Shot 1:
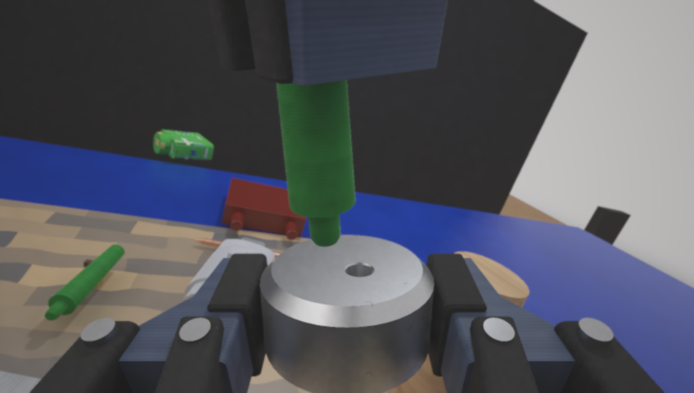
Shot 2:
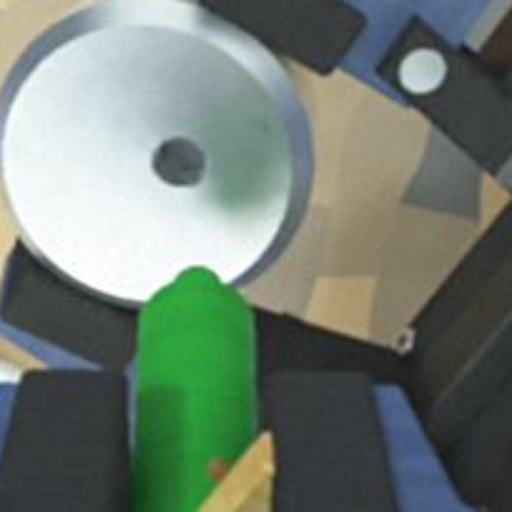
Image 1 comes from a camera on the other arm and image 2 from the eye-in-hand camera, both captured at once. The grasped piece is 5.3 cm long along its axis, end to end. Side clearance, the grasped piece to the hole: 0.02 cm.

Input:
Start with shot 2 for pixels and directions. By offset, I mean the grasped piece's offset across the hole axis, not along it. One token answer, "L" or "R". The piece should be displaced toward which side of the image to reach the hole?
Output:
L
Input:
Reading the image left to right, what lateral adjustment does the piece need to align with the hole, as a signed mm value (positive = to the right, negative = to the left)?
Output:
-6 mm
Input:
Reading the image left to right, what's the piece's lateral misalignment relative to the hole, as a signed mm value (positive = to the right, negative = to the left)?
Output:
+6 mm
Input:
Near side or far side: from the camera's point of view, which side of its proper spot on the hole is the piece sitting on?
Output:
Far side
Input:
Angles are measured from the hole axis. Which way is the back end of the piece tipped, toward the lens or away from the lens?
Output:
Away from the lens
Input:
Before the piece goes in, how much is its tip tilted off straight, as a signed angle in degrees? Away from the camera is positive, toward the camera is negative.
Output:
-5°
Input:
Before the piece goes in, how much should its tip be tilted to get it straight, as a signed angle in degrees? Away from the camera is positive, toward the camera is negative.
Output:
+5°
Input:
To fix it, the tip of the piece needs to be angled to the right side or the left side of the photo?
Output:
It needs to be angled to the right side.
